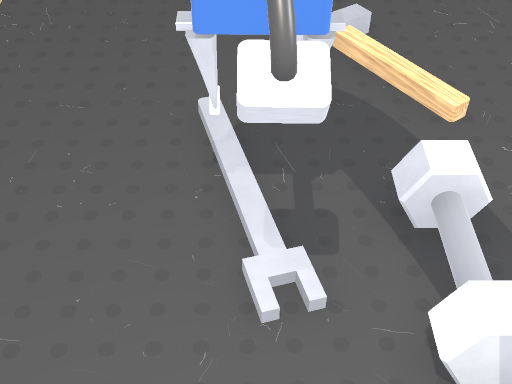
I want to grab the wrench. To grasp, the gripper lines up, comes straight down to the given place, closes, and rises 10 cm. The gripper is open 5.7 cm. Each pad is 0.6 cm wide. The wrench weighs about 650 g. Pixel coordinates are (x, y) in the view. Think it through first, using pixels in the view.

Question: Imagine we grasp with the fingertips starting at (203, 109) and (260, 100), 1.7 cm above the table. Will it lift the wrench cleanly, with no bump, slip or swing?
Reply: Way in: clear.
Between the pads: nothing. They close 0.4 cm short of it.
Answer: No
